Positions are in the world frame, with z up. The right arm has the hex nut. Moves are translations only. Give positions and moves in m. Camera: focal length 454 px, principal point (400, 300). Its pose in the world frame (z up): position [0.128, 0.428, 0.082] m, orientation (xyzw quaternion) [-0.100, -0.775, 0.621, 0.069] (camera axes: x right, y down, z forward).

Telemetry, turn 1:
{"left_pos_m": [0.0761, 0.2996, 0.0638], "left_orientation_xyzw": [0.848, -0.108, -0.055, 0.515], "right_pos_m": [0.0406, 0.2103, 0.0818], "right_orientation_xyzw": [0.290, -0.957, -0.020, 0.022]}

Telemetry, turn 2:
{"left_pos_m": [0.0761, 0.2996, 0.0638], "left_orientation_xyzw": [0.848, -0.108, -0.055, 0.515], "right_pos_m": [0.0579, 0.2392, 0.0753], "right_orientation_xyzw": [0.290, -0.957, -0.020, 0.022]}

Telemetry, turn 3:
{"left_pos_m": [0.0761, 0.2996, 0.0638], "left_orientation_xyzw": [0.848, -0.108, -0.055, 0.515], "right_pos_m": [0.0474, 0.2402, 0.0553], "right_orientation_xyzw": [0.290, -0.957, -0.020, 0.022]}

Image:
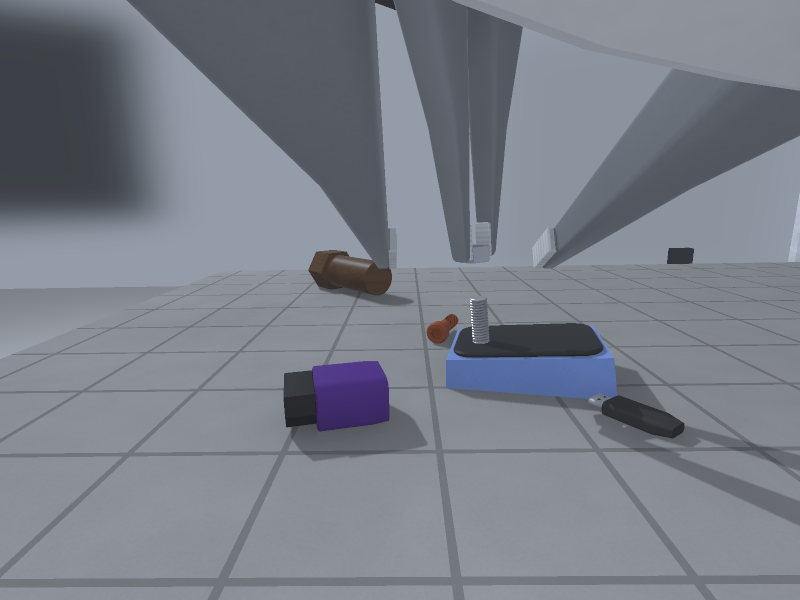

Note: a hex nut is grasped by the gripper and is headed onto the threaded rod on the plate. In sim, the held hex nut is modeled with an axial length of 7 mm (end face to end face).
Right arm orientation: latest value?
[0.290, -0.957, -0.020, 0.022]

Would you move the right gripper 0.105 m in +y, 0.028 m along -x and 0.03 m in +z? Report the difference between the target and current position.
[-0.0280, 0.1050, 0.0300]
